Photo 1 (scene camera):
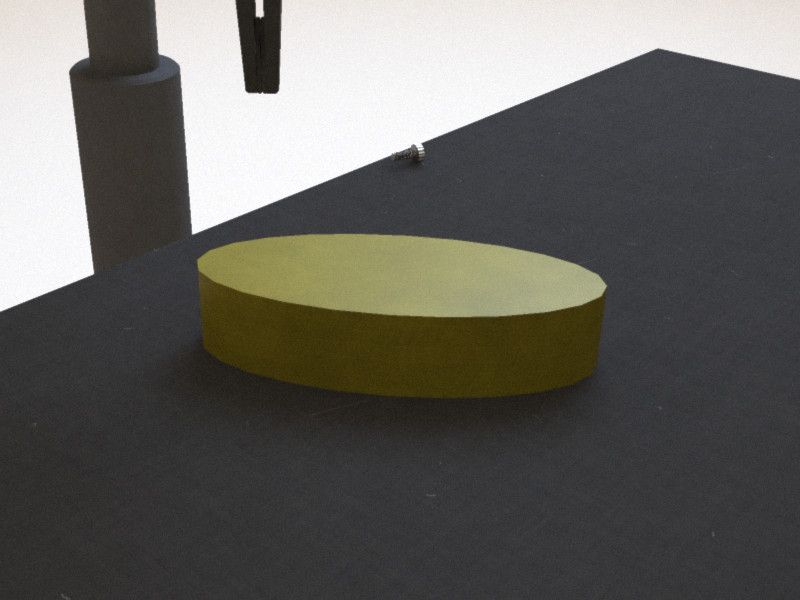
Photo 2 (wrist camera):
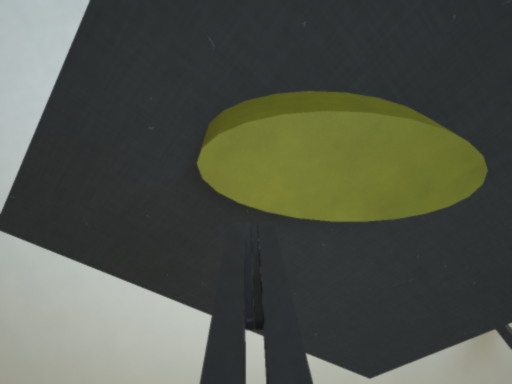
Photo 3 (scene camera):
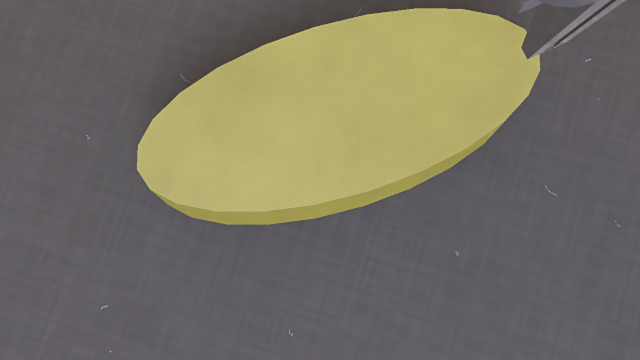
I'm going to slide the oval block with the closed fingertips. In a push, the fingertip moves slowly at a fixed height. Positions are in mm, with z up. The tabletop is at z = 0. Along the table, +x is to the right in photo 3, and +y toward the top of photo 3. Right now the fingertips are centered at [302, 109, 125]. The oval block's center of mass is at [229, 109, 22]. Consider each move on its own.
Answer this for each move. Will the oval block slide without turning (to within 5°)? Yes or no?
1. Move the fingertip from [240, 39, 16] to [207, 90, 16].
No
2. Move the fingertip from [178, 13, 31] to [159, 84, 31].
No
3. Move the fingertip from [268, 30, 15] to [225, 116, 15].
Yes
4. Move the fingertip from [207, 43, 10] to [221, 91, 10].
Yes
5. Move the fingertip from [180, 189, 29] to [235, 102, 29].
Yes
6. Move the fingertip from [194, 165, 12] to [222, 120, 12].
Yes
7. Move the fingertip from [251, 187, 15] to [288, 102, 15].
No
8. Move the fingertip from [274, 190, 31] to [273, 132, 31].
No
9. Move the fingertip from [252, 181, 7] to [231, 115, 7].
Yes
